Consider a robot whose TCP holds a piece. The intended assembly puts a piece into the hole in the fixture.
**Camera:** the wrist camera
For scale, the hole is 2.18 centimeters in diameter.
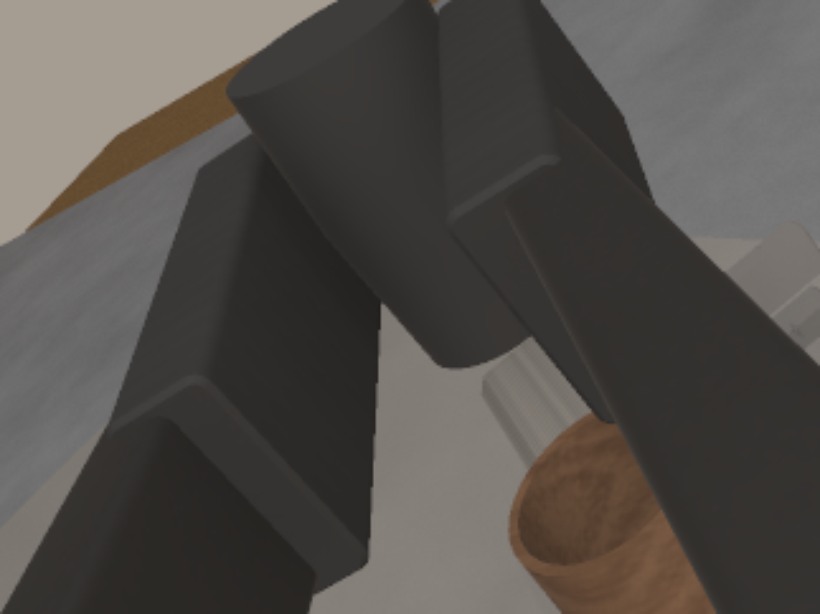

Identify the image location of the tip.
(495,315)
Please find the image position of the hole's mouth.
(601,479)
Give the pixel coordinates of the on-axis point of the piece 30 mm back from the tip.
(351,82)
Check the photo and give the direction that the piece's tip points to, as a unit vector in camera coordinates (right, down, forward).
[0.50, 0.84, 0.21]
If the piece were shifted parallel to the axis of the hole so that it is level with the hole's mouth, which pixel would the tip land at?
(610,465)
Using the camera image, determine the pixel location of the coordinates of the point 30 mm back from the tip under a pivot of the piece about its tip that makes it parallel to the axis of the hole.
(327,96)
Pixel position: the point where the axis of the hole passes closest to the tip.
(485,329)
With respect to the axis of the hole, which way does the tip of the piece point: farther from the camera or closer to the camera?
farther
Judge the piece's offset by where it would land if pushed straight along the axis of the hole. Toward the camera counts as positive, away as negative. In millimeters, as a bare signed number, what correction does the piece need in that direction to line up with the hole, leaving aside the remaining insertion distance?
1.0
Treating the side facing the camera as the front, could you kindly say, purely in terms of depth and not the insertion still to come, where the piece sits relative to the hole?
Behind it
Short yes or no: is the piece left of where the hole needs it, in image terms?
No
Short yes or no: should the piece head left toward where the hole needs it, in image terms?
Yes
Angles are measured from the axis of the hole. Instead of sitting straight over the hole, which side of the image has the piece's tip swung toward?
Left
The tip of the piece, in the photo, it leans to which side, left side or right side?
left
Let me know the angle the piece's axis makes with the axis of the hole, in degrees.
5°
